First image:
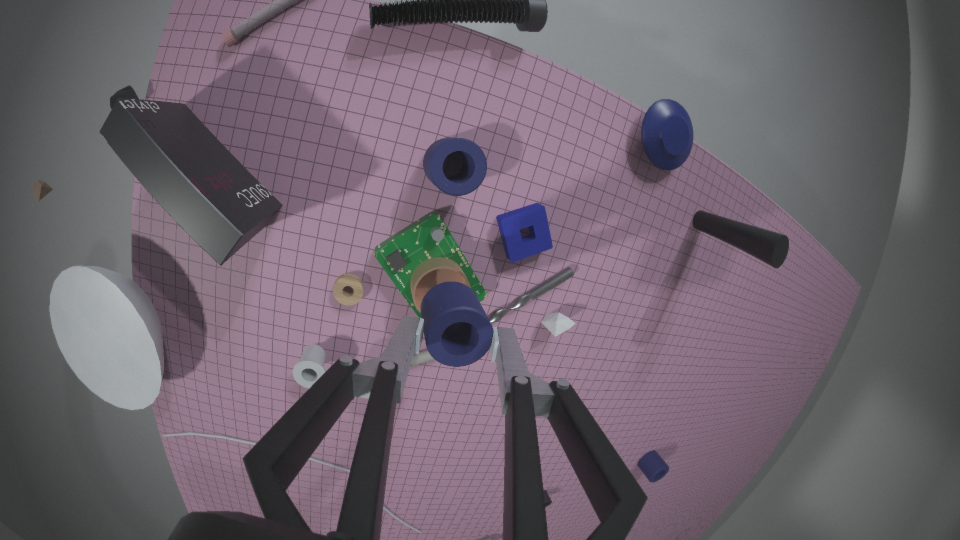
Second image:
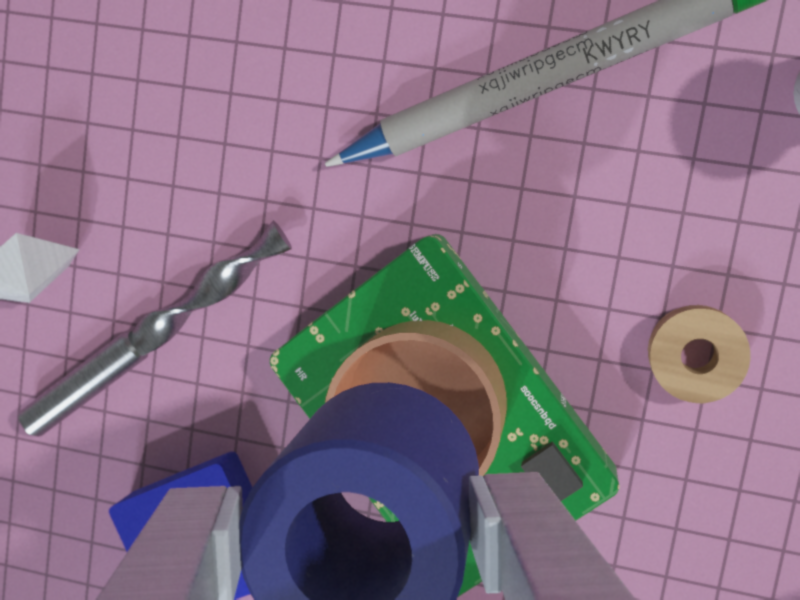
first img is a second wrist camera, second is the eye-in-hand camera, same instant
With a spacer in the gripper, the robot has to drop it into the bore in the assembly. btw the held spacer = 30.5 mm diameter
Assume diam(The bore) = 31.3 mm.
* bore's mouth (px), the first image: (441, 294)
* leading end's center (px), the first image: (449, 309)
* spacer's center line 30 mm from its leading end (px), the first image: (459, 337)
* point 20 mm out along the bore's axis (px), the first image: (448, 309)
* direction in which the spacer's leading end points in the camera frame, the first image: [-0.22, -0.32, 0.92]
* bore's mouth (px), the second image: (410, 421)
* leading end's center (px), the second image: (386, 472)
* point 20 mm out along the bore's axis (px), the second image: (390, 451)
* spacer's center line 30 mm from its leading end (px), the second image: (349, 550)
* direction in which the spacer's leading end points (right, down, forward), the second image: [0.14, -0.15, 0.98]
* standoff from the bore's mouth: 24.0 mm
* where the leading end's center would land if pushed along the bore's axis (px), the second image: (411, 433)
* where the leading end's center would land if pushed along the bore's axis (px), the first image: (442, 290)
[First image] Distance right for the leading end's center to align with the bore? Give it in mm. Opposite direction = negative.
-1.0
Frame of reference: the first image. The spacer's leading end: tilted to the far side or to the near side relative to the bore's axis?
far side
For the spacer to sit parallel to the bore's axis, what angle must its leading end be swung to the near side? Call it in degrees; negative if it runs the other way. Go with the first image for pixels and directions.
+2
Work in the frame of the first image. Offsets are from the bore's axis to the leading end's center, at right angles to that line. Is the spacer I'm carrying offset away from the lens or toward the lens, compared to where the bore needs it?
It's offset toward the lens.
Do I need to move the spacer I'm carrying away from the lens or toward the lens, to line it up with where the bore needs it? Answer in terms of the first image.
I need to move it away from the lens.
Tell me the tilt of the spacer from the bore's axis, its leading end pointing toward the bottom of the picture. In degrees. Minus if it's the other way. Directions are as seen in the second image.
-1
